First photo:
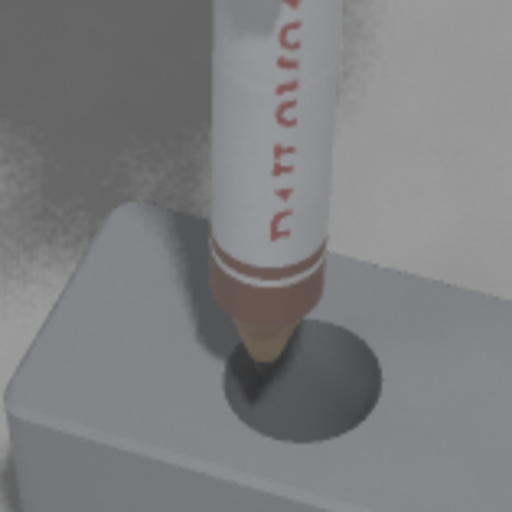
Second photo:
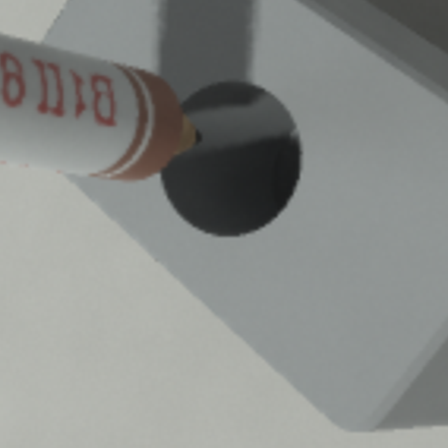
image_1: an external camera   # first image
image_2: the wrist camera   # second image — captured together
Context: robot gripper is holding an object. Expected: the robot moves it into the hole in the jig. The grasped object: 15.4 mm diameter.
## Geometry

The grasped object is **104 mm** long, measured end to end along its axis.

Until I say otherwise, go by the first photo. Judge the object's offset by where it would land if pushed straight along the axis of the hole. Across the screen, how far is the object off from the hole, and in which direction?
5.5 mm to the left

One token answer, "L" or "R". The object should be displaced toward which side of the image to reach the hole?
R

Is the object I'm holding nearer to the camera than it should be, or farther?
It's farther than it should be.

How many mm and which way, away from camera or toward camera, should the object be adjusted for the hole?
1.6 mm toward the camera.

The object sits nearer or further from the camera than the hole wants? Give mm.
Further, 1.6 mm.

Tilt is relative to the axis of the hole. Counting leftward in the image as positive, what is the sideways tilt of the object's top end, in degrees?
-3°

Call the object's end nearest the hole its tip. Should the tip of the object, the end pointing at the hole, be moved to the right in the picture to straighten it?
Yes
